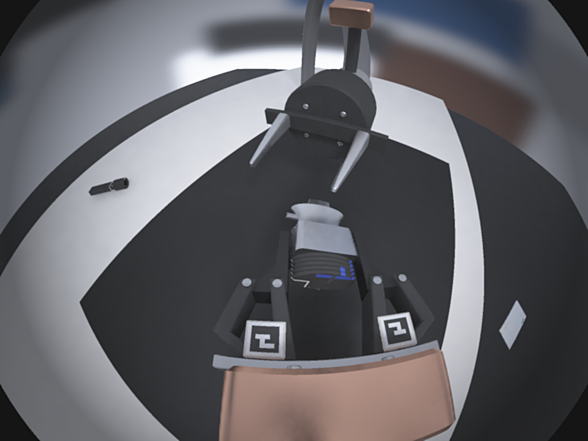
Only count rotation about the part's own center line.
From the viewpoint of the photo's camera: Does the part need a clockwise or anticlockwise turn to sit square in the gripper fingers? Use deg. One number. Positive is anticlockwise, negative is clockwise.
15

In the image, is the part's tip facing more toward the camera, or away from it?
Away

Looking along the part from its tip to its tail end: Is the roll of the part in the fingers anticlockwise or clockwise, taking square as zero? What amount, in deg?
Anticlockwise, 15°
